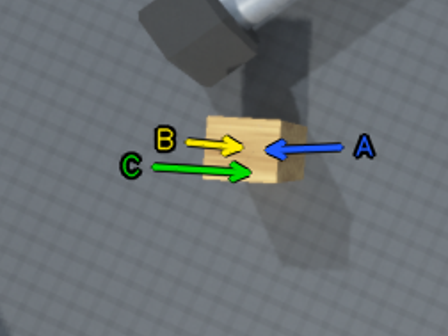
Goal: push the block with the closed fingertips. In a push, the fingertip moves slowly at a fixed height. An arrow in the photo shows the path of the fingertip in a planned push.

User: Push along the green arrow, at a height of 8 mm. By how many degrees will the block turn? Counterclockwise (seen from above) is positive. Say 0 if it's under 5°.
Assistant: 14
